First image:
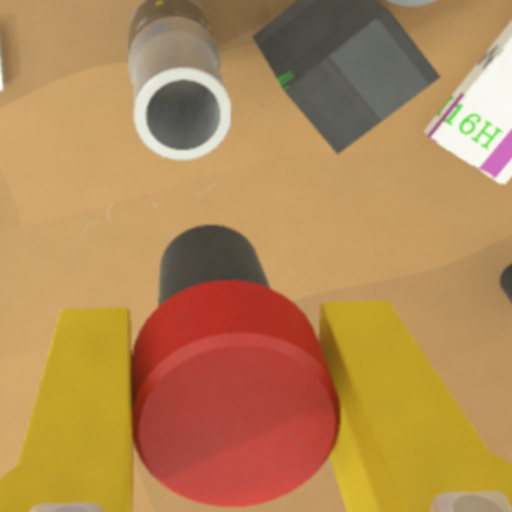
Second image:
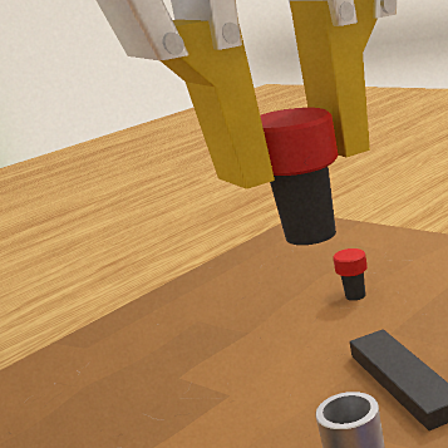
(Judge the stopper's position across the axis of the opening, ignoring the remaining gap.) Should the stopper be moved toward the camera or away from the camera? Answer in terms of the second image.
toward the camera

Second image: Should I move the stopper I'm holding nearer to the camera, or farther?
I should move it nearer.
